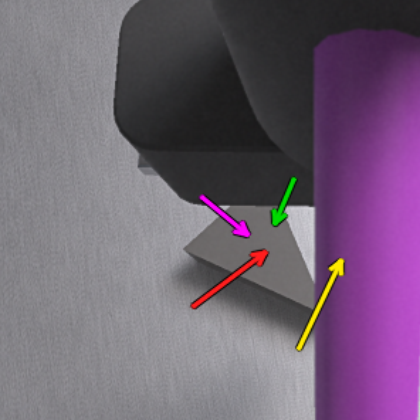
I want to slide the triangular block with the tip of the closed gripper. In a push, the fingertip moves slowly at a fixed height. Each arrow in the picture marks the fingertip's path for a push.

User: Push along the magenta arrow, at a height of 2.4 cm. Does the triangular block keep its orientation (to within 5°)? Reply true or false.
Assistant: true
